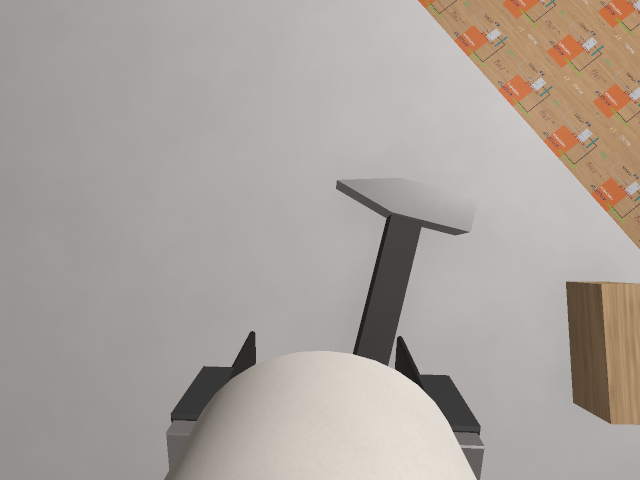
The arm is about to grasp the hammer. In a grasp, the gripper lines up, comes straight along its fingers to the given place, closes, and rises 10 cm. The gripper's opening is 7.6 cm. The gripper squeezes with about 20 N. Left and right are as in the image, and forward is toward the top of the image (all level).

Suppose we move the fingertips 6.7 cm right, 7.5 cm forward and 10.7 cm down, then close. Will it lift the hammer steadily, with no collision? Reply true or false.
false
